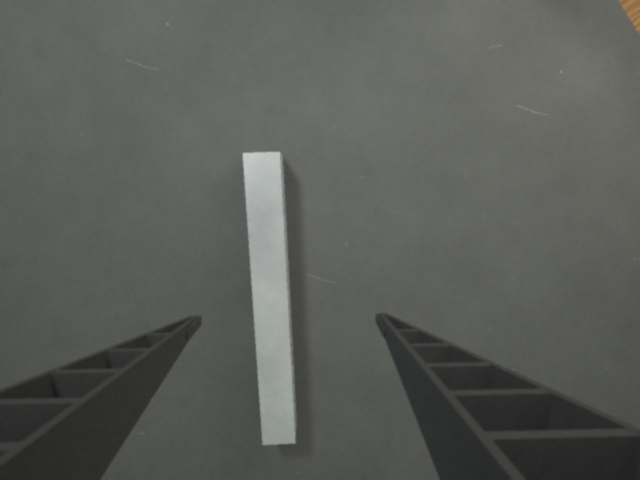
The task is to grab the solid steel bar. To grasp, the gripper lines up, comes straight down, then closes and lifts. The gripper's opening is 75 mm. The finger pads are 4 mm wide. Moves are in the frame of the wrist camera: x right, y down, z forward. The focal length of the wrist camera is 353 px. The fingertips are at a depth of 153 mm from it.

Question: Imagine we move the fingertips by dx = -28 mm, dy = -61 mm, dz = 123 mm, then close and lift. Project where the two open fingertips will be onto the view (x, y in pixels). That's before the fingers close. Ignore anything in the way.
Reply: [219, 205] and [315, 204]

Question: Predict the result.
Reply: It swings in the fingers, since they grip too far from its center of mass.

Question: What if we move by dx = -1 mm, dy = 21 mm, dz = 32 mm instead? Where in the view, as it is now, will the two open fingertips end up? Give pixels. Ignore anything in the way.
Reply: [221, 346] and [364, 343]

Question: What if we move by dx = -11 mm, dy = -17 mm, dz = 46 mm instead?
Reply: [210, 270] and [343, 268]

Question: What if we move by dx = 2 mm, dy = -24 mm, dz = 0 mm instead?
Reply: [206, 265] and [379, 263]

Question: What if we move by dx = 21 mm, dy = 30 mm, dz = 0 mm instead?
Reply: [251, 388] and [424, 385]
